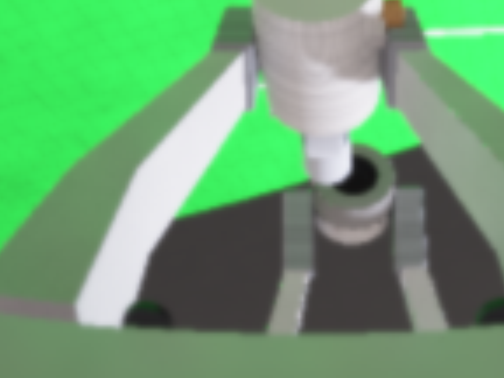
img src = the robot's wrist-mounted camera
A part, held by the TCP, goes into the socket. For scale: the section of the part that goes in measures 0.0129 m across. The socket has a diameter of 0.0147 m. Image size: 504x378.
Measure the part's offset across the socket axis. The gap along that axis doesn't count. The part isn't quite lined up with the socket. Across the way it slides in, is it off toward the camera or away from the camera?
toward

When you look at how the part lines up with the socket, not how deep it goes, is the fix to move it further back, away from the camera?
Yes

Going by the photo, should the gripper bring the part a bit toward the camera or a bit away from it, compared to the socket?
A bit away from the camera, 13 mm.

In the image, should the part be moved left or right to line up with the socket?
Right

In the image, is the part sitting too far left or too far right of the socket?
Left

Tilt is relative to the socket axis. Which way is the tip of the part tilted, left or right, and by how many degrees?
Right, 2 degrees

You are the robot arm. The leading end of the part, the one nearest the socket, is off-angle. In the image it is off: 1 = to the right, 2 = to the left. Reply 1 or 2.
1

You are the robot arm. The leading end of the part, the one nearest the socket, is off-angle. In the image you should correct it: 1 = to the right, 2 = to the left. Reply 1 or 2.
2
